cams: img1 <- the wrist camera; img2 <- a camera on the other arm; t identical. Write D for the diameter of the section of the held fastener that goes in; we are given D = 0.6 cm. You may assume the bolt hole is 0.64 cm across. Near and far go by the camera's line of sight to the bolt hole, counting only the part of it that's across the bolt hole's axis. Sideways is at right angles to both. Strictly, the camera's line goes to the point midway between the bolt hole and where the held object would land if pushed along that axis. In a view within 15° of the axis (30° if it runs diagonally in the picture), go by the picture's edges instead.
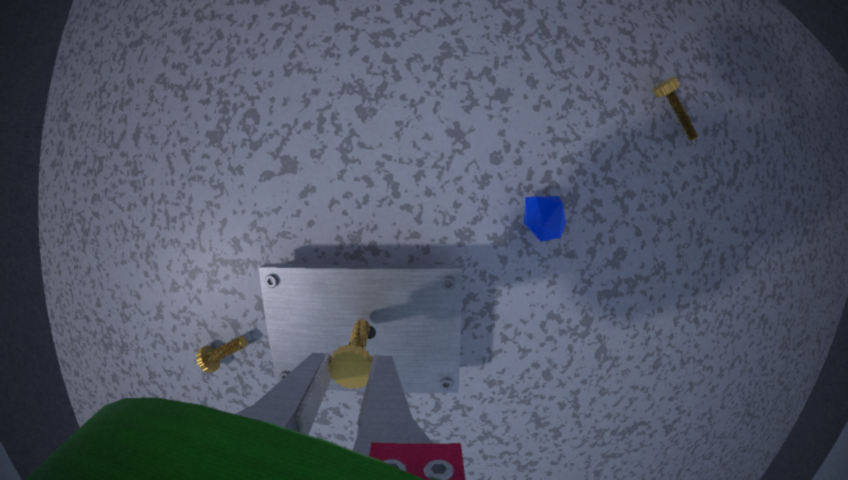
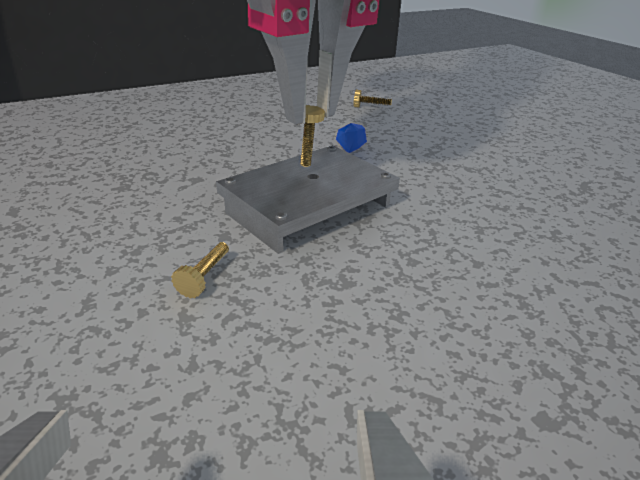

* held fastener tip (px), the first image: x=362, y=325
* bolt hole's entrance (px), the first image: x=368, y=332
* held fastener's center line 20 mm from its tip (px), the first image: x=355, y=352
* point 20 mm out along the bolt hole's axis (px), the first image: x=359, y=355
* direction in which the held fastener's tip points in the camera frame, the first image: [-0.04, -0.24, 0.97]
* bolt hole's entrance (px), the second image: x=313, y=176
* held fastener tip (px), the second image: x=305, y=164
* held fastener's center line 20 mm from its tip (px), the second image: x=309, y=129
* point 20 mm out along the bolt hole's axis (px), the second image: x=314, y=142
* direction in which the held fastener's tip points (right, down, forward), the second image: [-0.10, 0.82, 0.57]
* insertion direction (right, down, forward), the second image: [-0.03, 0.83, 0.55]
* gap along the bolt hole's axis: 5.5 mm
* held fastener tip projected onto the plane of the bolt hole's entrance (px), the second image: x=305, y=173
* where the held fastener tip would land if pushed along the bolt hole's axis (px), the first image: x=364, y=320

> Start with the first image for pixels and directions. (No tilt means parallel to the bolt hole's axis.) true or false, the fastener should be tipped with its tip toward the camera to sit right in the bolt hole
false

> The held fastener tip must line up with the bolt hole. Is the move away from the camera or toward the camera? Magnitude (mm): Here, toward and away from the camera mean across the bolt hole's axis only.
away, 4.4 mm

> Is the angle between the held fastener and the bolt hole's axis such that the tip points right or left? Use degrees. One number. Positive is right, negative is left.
-3.7

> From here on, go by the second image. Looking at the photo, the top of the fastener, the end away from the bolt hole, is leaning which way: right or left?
right

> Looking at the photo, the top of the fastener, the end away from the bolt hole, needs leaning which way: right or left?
left

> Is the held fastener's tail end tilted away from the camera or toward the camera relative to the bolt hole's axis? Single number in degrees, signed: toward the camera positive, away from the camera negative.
1.1

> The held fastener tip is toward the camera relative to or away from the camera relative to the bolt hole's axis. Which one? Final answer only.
away

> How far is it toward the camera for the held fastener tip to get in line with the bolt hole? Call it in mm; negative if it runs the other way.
3.3
